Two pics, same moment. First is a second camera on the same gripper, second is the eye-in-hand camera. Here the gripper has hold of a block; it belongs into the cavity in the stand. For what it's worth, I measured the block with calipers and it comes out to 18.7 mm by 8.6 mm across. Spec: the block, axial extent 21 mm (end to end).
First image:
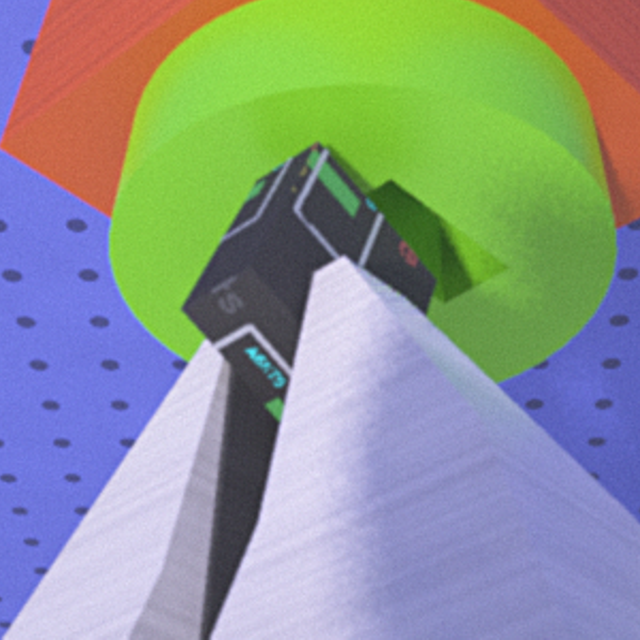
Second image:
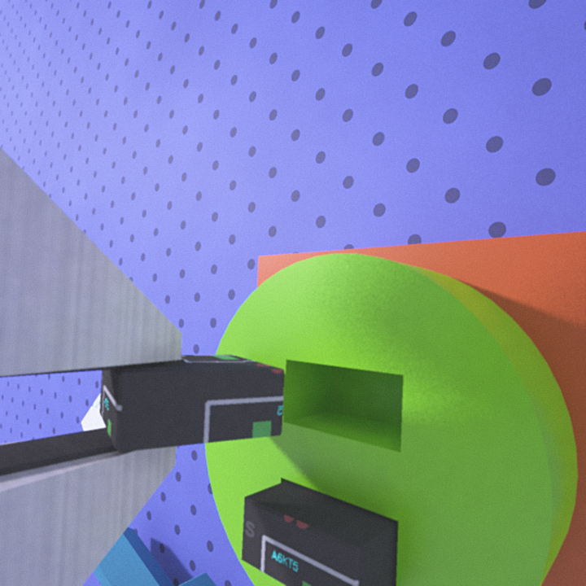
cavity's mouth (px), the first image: (418, 244)
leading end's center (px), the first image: (347, 227)
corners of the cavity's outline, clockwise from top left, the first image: (323, 219), (390, 178), (510, 268), (443, 304)
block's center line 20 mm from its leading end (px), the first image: (286, 367)
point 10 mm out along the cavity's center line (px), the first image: (421, 325)
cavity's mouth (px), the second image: (337, 400)
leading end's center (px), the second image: (255, 389)
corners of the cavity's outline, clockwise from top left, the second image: (286, 359), (403, 375), (400, 452), (283, 422)
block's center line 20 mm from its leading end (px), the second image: (112, 396)
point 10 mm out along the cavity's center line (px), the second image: (290, 410)
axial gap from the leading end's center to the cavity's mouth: 0.0048 m
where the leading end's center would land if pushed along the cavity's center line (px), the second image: (277, 386)
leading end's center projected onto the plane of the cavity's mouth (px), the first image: (348, 190)

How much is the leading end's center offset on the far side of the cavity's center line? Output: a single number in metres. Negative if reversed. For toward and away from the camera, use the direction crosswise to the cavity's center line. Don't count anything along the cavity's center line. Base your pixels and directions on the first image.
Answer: -0.0088

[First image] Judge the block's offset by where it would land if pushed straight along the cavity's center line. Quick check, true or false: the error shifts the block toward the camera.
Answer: True

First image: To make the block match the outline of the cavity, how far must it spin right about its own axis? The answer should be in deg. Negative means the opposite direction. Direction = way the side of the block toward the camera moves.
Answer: 0

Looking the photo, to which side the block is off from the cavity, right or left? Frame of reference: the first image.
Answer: Left

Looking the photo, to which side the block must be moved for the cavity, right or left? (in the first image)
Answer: Right

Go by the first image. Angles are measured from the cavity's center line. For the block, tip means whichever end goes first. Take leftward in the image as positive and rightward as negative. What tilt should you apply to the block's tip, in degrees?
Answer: 14°

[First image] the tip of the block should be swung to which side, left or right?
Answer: left

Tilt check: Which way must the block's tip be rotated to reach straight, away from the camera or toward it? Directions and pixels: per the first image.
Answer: The tip must be rotated 16° toward the camera.

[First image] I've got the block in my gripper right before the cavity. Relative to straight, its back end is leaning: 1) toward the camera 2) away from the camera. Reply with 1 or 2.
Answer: 1
